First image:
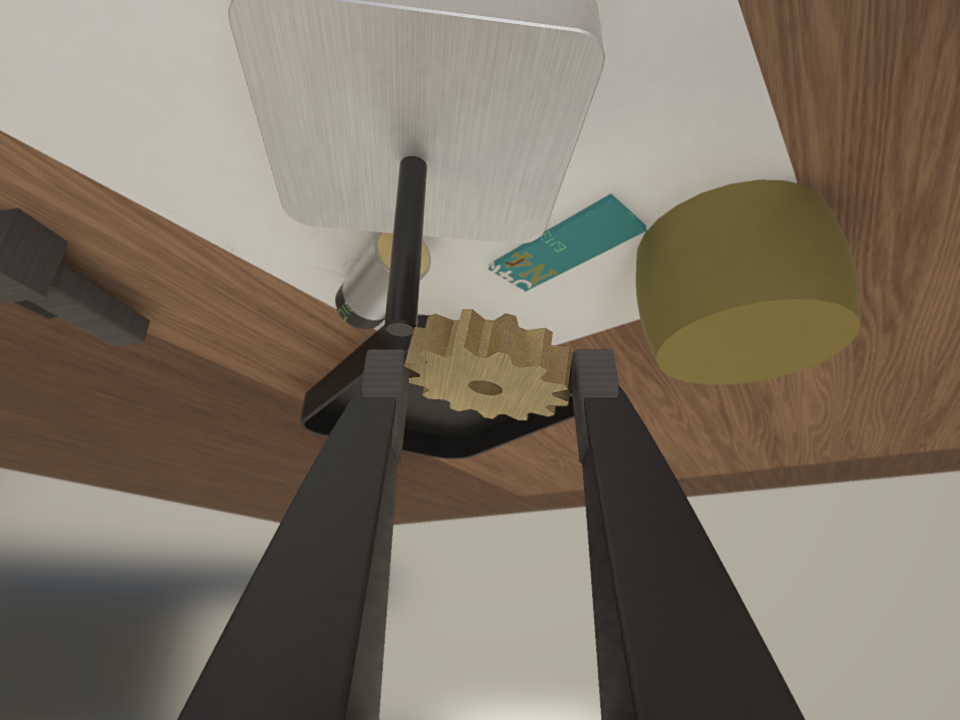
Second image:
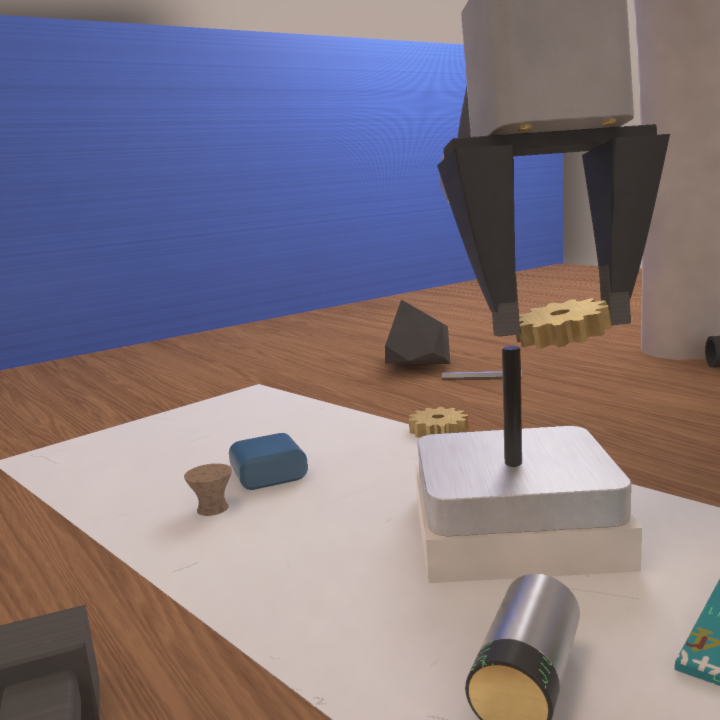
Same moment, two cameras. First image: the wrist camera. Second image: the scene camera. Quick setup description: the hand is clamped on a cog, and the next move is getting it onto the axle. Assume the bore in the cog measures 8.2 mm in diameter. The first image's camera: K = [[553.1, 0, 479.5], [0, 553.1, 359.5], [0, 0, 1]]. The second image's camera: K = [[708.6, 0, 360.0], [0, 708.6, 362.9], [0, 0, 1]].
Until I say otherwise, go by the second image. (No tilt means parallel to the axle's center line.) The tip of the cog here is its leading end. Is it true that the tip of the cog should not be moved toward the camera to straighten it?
No
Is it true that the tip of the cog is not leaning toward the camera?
Yes
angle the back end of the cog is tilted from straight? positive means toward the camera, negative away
+3°
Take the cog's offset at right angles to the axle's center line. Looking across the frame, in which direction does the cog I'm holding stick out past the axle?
To the right.
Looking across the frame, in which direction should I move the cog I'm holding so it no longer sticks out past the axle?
To the left.
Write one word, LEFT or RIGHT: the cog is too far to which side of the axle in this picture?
RIGHT
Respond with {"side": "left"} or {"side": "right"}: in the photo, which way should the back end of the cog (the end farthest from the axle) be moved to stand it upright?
{"side": "right"}
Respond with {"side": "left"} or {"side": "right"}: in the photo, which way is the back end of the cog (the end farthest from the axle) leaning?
{"side": "left"}
